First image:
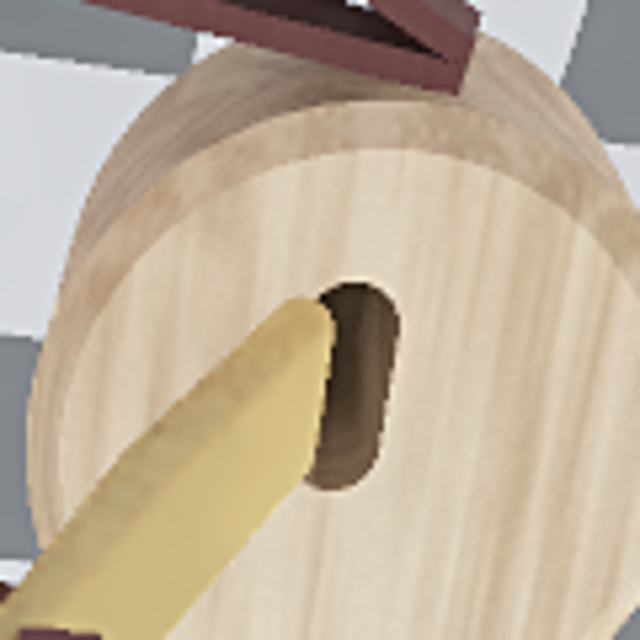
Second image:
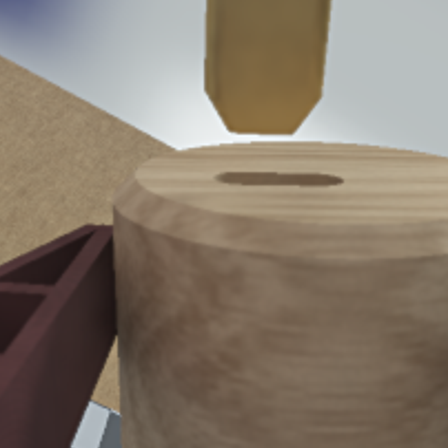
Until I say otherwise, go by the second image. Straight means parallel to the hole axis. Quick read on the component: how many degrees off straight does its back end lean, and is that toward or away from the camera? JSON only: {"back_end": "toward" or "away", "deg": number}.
{"back_end": "toward", "deg": 15}

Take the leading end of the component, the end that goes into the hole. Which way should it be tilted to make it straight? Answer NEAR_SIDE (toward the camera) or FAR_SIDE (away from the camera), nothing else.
NEAR_SIDE

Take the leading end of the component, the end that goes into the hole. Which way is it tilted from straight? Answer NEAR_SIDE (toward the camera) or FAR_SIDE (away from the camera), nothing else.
FAR_SIDE

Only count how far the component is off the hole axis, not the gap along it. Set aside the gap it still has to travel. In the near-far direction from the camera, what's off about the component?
It's too near the camera.

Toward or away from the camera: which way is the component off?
Toward the camera

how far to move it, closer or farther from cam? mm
farther, 3 mm

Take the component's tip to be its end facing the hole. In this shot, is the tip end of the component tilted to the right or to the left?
It's tilted to the left.

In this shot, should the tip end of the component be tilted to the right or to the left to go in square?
It should be tilted to the right.

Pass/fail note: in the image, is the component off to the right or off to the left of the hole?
Off to the left
